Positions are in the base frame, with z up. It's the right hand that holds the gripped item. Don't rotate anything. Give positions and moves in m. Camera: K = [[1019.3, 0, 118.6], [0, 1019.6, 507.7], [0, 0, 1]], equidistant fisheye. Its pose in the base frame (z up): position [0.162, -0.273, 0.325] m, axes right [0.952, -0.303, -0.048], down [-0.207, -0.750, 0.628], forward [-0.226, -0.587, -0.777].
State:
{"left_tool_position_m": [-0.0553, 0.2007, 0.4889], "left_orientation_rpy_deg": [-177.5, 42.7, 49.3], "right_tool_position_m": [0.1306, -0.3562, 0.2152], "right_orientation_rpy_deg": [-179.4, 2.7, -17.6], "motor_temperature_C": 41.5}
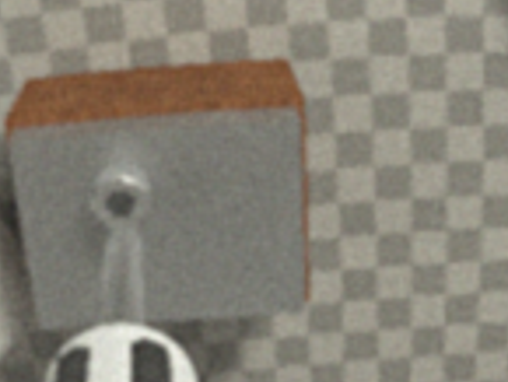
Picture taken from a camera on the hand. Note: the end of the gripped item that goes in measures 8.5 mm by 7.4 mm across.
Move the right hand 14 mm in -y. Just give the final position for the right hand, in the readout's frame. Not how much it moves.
[0.1306, -0.3702, 0.2152]
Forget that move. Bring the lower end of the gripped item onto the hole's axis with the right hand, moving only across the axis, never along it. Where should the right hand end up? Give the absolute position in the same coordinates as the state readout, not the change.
[0.1284, -0.3565, 0.2152]
